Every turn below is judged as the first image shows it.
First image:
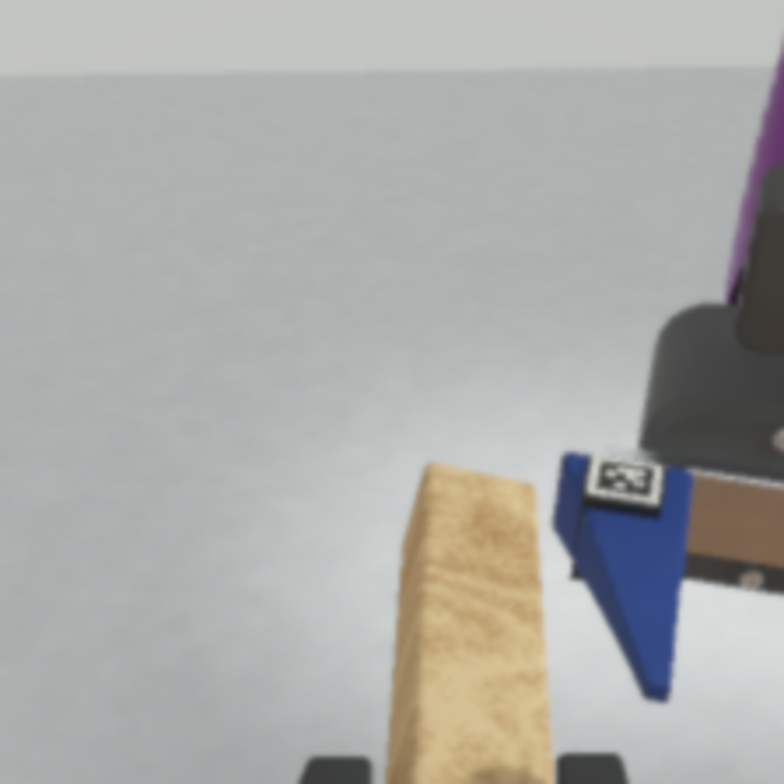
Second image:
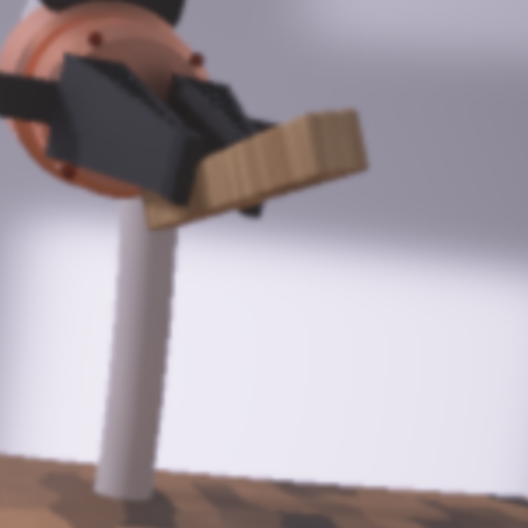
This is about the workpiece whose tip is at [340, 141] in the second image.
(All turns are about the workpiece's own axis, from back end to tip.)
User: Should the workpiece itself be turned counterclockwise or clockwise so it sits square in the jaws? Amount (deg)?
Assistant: 16° counterclockwise
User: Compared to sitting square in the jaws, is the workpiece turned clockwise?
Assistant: Yes
